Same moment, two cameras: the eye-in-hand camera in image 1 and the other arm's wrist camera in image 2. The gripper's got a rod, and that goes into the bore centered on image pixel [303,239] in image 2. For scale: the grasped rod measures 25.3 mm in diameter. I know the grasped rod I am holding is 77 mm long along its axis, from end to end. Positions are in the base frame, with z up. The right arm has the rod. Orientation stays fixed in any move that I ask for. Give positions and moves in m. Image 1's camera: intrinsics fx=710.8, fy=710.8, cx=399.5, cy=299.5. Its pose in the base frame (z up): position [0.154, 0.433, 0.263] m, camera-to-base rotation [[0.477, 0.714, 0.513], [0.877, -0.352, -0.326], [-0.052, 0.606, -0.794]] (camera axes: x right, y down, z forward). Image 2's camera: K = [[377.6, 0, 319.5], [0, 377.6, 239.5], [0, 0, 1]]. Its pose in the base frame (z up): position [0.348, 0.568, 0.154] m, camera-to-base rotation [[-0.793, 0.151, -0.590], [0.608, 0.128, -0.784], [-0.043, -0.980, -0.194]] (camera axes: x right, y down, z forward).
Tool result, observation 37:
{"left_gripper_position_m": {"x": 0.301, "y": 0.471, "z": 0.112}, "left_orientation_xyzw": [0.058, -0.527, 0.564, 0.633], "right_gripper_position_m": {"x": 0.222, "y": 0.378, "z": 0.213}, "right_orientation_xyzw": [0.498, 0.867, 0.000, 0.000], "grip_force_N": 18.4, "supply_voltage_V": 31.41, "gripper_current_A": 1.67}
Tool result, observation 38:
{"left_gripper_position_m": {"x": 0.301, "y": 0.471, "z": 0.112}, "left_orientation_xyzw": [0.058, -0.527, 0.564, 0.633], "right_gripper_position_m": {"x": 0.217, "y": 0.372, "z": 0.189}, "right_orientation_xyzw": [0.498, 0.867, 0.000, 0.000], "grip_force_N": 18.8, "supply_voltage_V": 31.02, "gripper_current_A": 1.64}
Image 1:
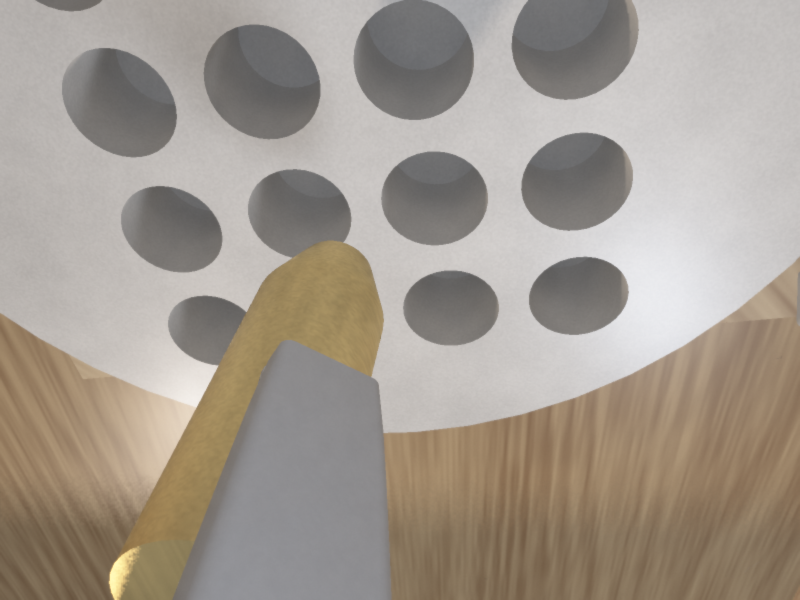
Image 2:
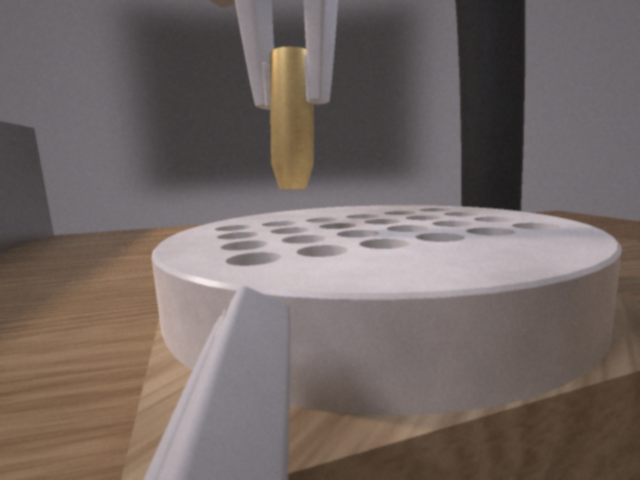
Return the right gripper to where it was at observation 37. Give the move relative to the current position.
{"x": 0.005, "y": 0.006, "z": 0.024}
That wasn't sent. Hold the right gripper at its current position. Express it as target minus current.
{"x": 0.000, "y": 0.000, "z": 0.000}
